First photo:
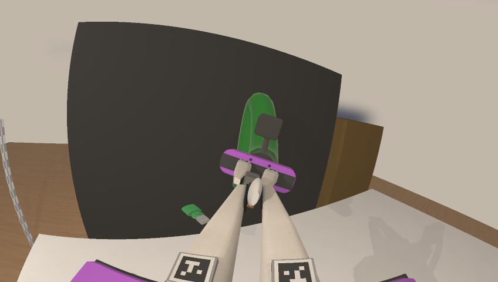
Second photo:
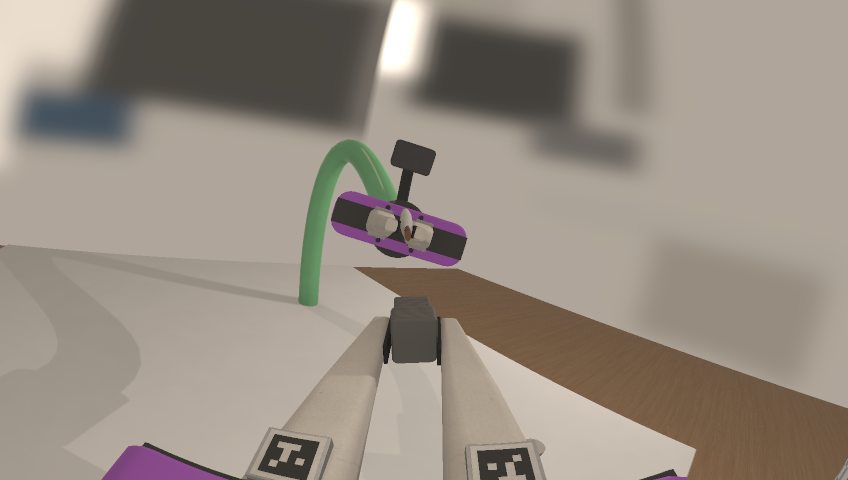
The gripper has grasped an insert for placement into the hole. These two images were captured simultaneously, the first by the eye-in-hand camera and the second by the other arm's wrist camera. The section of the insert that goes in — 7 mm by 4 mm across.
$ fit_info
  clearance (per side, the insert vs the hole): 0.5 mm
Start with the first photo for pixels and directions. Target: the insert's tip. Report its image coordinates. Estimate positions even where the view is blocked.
(254, 182)

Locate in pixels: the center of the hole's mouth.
(250, 185)

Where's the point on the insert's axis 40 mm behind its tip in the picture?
(254, 195)

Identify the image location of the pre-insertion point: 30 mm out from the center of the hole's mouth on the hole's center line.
(249, 192)

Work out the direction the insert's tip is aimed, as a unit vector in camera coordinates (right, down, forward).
[0.02, -0.01, 1.00]

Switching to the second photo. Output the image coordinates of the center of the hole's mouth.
(411, 314)

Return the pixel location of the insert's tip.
(407, 235)

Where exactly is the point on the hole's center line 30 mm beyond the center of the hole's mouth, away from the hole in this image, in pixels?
(408, 288)

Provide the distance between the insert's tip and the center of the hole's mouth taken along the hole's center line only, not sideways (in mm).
62.8 mm

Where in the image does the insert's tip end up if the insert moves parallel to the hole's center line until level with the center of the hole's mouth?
(413, 273)

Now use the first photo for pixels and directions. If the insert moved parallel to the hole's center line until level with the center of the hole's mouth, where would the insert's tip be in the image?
(254, 168)

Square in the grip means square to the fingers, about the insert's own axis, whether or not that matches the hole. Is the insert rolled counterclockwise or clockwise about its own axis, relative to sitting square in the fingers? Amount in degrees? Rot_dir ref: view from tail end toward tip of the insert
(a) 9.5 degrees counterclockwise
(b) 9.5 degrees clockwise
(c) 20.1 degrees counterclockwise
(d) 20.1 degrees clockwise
d

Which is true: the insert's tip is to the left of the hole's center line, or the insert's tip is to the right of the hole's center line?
right

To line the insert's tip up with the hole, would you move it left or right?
left

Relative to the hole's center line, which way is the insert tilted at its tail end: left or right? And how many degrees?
right, 1.0 degrees

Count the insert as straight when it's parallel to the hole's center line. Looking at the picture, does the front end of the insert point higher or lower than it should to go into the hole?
lower

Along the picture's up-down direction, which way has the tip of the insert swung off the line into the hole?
Downward

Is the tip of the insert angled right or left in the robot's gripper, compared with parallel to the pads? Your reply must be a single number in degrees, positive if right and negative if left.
-3.5

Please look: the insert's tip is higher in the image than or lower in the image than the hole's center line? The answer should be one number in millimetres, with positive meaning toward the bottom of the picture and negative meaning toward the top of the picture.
-20.0
